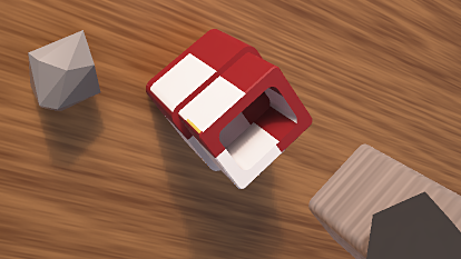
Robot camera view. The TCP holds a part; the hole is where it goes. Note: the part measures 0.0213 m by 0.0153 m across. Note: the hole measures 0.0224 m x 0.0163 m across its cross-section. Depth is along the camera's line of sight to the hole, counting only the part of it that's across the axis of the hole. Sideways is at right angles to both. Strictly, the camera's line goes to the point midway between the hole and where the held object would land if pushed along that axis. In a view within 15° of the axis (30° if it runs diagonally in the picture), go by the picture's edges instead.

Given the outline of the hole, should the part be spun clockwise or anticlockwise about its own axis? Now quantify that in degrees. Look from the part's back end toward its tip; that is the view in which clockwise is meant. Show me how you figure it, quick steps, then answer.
Across its tip, its midline runs from (322, 221) to (375, 161)
Matched to the hole, that would run from (321, 219) to (376, 163)
So it's rolled about 3° anticlockwise
Answer: clockwise, 3°
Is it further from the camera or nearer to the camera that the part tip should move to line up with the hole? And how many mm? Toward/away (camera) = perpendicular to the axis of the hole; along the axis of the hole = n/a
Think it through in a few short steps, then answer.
Tip at (349, 191), hole at (259, 128)
Gap along the axis ≈ 30.7 mm
Pushed straight in, it lands at (283, 141)
Its miss has a component of 27.5 px further from the camera
Scale that way ≈ 2.79 px/mm
Offset = 27.5 / 2.79 = 9.9 mm
Answer: nearer, 9.9 mm
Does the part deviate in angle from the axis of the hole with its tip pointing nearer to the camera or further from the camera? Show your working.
If it were straight, the part would be seen about 47° from end-on
It's seen about 44° from end-on
Its back end leans 47 - 44 = 3° nearer to the camera, so its tip points further from the camera
Answer: further
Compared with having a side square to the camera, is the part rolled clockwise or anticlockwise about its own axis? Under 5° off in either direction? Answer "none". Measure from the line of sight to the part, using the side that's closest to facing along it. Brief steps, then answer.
Across its tip, its midline runs from (322, 221) to (375, 161)
Square to the camera, that would run from (328, 226) to (370, 156)
So it's rolled about 13° clockwise
Answer: clockwise
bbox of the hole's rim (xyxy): [215, 82, 300, 174]
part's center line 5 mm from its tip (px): (362, 200)
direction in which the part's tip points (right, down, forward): [-0.37, -0.09, 0.92]
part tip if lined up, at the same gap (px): (322, 176)
